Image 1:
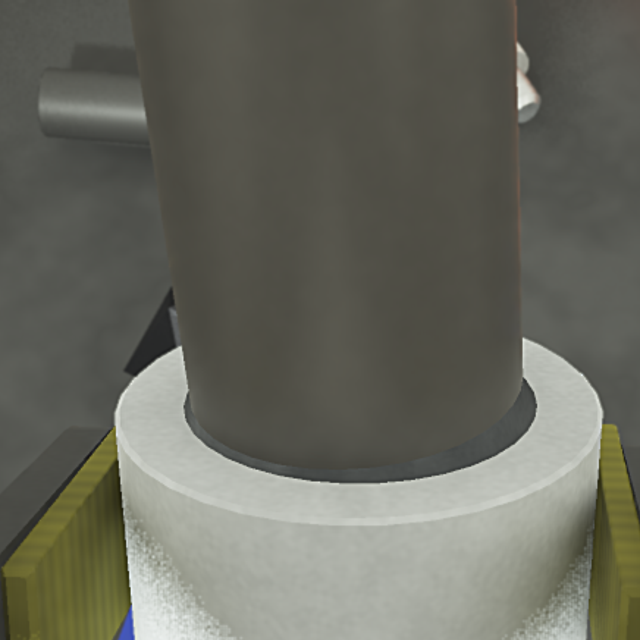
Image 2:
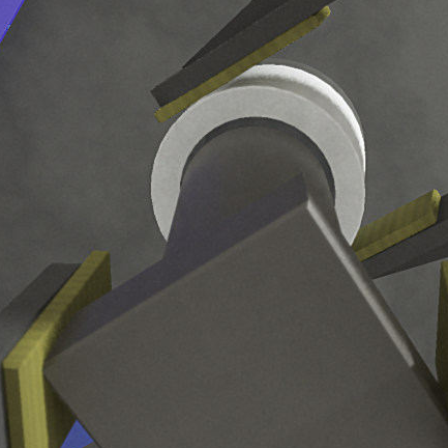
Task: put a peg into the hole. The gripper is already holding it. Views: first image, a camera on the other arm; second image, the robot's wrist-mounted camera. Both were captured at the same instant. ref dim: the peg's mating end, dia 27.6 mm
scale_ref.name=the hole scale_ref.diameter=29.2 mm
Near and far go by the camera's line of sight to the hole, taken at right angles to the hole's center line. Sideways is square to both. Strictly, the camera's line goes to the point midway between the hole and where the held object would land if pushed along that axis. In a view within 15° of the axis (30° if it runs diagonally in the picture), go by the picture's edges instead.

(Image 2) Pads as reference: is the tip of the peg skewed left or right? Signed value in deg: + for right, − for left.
-6
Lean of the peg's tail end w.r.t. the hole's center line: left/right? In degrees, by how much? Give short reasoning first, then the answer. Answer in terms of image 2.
Tip at (255,200)
50 mm back along its center line: (256,293)
If it were straight, that would be at (219,292)
The difference has a component of 35.1 px right
At about 7.19 px/mm, that's 35.1 / 7.19 = 4.9 mm
Its tail end leans asin(4.9 / 50) = 6° that way, so its tip points left
=> Right, 6°
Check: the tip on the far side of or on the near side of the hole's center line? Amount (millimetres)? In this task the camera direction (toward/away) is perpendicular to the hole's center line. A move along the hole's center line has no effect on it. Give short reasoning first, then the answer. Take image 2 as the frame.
Image 2: tip at (255,200), hole at (257,194)
Image 1: tip at (357,379), hole at (362,399)
Let g be the gap along the axis, d the offset away from image 2's camera, and s the offset to the right in image 2
s ≈ 0.0 mm
In image 2 it looks 1.1 mm out along the axis: 0.27 g + 0.96 d = 1.1
In image 1 it looks 1.7 mm out along the axis: 0.9 g + 0.37 d - 0.22 s = 1.7
Solving: g = 1.6 mm, d = 0.7 mm
=> Far side, 0.7 mm
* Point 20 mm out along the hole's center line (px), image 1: (360,165)
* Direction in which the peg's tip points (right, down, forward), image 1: [0.03, 0.85, 0.52]
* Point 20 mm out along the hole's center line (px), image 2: (245,224)
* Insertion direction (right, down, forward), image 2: [0.03, -0.32, 0.95]
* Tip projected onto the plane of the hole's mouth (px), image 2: (256,198)
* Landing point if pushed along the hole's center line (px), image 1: (357,396)
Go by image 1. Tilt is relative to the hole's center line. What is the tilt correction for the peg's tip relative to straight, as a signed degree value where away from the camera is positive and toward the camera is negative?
-5°
